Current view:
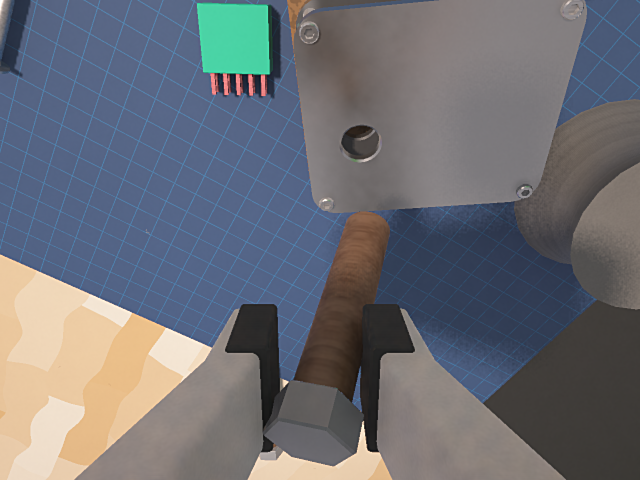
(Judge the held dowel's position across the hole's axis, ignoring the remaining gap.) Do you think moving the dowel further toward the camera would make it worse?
No
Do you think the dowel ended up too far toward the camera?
No
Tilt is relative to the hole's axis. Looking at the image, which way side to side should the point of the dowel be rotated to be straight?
Left
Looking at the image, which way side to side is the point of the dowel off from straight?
Right
